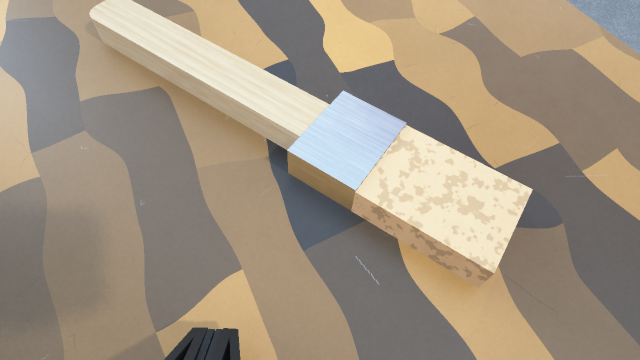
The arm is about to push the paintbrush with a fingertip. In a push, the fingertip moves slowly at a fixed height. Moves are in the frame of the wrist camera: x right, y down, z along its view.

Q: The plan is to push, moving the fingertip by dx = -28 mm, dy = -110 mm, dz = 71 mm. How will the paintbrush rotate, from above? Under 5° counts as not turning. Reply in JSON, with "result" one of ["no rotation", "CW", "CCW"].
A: {"result": "CW"}

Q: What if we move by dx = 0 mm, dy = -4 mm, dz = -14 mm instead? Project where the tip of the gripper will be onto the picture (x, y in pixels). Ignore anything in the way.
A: (199, 352)

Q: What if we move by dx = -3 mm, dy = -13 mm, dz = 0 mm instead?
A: (203, 293)

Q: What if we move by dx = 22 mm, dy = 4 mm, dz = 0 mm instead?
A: (302, 359)
